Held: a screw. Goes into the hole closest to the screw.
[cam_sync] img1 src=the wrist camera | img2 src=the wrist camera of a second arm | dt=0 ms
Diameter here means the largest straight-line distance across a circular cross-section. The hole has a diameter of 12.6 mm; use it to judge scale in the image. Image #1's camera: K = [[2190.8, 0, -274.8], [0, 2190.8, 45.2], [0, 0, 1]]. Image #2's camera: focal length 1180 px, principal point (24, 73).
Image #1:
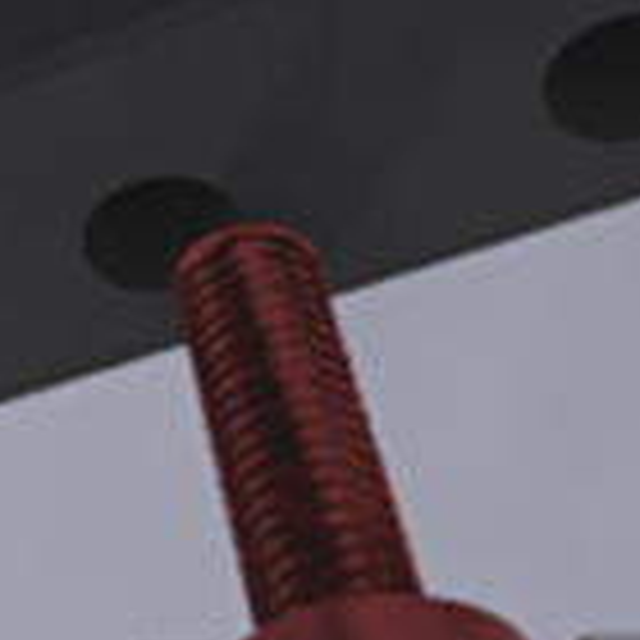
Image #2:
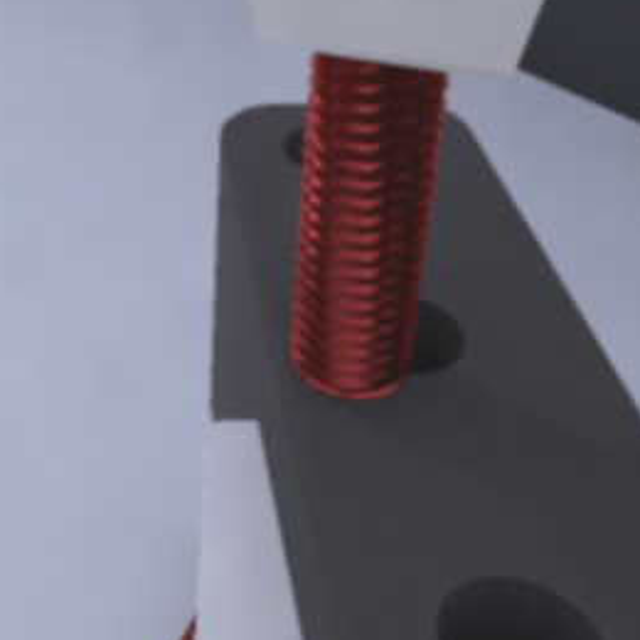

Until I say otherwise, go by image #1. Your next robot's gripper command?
Move the screw 5.6 mm to the left and 5.7 mm toward the viewer. Then slide it straight in.
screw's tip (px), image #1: (244, 272)
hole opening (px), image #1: (161, 235)
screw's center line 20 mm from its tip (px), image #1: (297, 464)
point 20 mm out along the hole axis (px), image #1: (204, 426)
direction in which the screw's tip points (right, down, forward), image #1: [-0.01, -0.62, 0.79]
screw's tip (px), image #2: (348, 362)
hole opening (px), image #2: (401, 332)
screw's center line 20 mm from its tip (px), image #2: (365, 198)
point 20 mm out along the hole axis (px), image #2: (423, 170)
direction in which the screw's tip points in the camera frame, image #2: [0.05, 0.88, 0.48]
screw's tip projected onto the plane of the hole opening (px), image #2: (348, 363)
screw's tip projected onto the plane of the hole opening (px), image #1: (243, 270)

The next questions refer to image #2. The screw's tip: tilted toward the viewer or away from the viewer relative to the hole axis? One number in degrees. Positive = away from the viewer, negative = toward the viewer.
1
